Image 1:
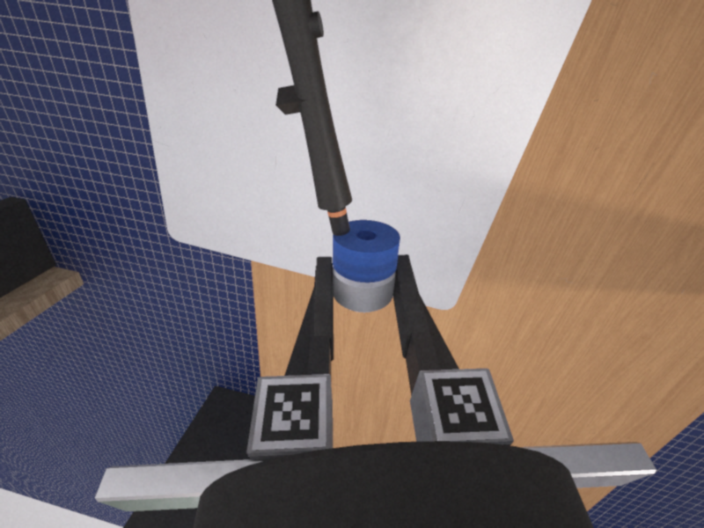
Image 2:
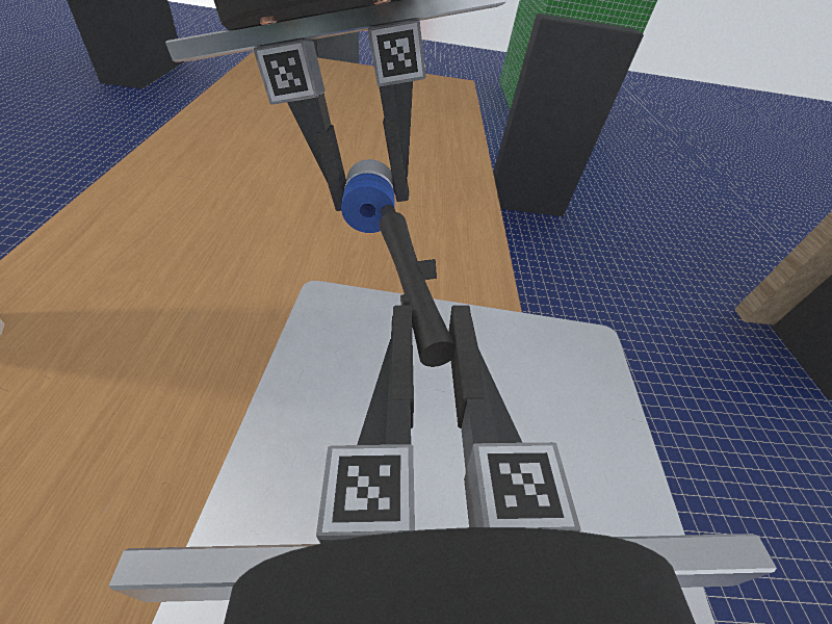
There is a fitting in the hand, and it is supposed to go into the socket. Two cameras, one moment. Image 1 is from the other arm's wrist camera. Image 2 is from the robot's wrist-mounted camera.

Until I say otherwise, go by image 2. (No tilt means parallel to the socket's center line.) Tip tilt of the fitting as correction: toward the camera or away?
As correction, the tip should be tilted 2° toward the camera.
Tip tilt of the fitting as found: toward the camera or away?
As found, the tip is tilted 2° away from the camera.
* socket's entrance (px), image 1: (366, 234)
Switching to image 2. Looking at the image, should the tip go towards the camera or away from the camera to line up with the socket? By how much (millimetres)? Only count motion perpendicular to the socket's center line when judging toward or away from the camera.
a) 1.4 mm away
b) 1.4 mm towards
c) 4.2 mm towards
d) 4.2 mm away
a
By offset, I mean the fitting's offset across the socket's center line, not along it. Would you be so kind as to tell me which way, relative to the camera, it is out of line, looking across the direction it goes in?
Toward the camera
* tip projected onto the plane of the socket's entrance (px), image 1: (341, 233)
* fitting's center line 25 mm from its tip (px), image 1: (323, 147)
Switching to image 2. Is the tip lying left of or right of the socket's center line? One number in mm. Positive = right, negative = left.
7.6
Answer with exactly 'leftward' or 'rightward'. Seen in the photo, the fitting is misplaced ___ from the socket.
rightward
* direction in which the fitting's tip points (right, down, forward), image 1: [0.17, 0.82, 0.54]
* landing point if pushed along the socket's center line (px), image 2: (387, 209)
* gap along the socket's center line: 0.7 mm
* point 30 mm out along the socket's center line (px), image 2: (362, 259)
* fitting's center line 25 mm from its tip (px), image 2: (401, 248)
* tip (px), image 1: (341, 231)
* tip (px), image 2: (387, 210)
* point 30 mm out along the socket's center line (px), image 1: (373, 130)
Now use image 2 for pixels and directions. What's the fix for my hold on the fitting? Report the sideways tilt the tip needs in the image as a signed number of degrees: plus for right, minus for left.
12°
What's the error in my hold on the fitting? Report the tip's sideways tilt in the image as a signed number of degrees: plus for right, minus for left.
-12°
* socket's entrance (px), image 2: (368, 210)
